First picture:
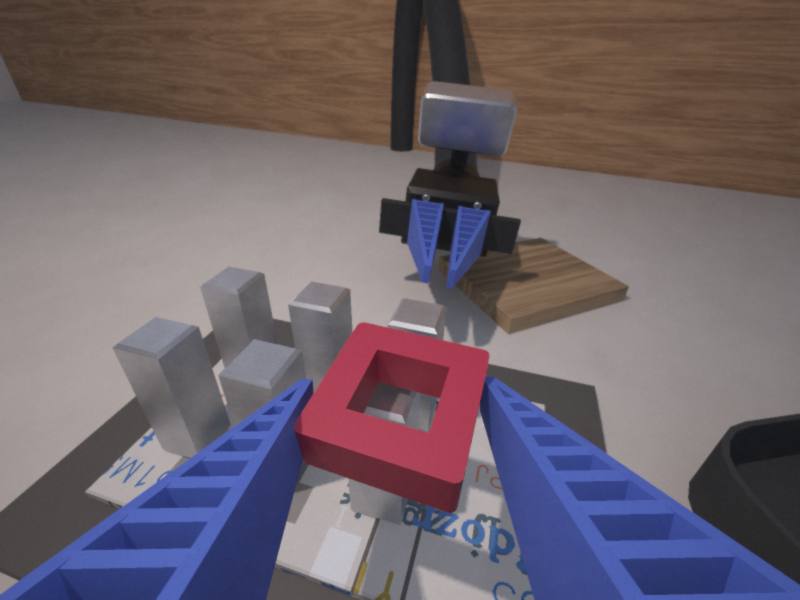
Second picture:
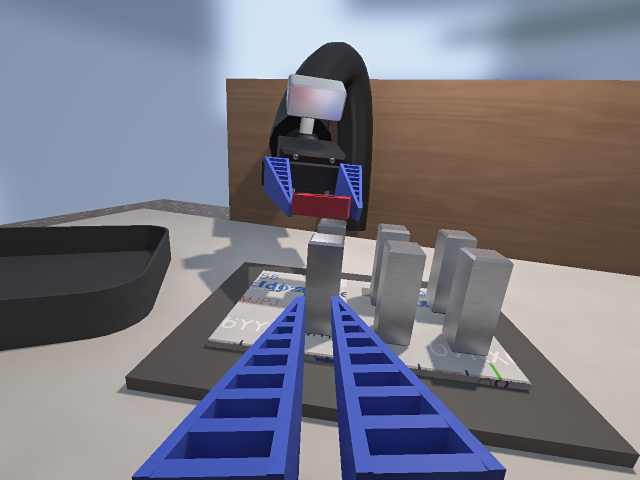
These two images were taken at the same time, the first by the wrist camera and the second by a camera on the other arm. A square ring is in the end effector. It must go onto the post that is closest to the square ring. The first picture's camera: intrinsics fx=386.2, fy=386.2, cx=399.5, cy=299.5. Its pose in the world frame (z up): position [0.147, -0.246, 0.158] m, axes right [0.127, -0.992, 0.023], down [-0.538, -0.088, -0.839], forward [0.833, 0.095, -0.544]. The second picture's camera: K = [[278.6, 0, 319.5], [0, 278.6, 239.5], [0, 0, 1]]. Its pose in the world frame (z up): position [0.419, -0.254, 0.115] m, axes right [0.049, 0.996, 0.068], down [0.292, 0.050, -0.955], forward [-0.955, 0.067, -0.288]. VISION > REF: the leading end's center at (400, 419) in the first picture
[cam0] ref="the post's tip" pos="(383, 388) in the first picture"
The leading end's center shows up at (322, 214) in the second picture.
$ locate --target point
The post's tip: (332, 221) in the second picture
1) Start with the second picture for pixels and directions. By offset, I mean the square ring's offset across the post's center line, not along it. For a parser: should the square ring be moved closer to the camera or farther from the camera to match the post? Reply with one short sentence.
It should be moved closer to the camera.
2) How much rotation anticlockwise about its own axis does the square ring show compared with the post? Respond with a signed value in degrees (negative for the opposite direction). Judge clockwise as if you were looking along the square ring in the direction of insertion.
-2
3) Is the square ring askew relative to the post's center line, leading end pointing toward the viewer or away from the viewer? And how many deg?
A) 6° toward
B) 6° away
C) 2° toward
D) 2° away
A
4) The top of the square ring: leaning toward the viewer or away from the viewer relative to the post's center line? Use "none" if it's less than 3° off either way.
Away
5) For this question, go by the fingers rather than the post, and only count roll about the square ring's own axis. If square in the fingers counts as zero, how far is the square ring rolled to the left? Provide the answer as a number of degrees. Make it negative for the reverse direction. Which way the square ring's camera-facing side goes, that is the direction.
20
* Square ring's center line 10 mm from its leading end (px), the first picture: (400, 396)
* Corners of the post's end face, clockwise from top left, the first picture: (367, 365), (416, 376), (401, 415), (348, 401)
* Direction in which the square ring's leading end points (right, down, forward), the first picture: [0.00, 0.78, 0.62]
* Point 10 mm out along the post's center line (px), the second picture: (334, 207)
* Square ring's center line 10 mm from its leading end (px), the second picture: (323, 200)
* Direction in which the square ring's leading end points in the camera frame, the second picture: [-0.08, 0.98, 0.19]
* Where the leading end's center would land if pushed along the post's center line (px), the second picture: (322, 217)
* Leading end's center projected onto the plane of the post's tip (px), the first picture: (400, 424)
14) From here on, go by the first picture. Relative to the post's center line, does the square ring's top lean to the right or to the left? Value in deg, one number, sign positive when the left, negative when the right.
2
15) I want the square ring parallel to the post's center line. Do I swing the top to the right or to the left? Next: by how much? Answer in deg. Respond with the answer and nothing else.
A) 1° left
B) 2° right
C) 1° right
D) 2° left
B
